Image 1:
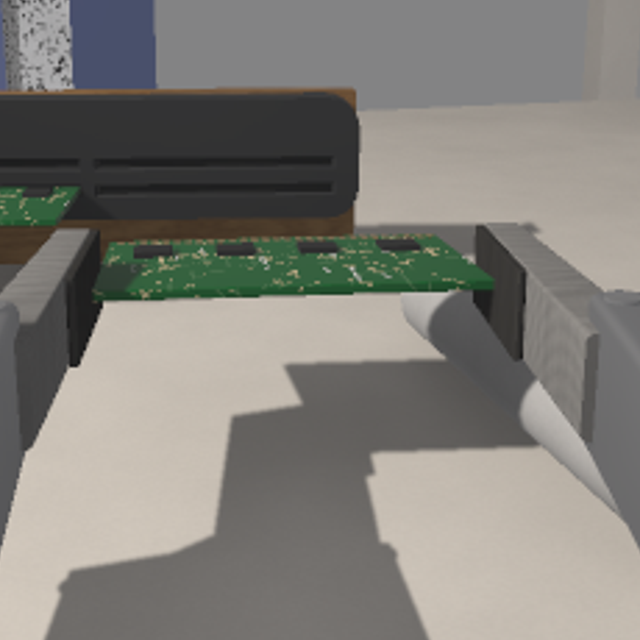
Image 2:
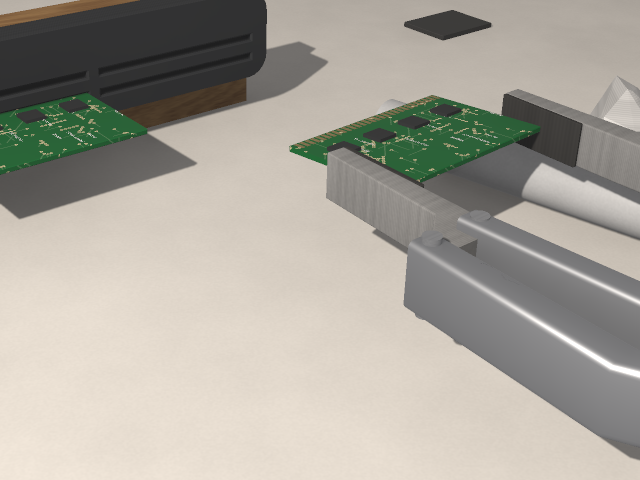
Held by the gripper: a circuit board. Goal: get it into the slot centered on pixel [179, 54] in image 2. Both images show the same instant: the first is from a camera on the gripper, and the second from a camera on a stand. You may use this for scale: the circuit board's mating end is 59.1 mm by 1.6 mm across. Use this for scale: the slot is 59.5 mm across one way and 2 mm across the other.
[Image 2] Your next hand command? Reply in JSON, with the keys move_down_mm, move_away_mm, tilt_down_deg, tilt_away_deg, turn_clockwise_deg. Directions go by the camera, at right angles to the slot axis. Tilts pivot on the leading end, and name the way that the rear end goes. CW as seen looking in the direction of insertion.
{"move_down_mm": 6.0, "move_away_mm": -11.1, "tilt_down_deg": 5, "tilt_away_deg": -1, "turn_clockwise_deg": 0}
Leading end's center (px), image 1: [273, 241]
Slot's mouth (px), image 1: [214, 163]
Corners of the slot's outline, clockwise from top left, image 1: [98, 160], [330, 158], [330, 166], [98, 168]
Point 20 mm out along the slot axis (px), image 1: [212, 178]
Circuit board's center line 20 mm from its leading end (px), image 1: [283, 263]
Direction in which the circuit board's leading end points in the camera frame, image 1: [-0.06, -0.17, 0.98]
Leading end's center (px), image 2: [364, 121]
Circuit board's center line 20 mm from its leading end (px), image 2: [416, 138]
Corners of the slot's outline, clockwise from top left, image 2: [101, 69], [249, 34], [249, 40], [101, 75]
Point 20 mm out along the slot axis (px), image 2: [214, 71]
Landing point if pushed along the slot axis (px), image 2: [210, 49]
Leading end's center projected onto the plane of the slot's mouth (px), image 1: [264, 166]
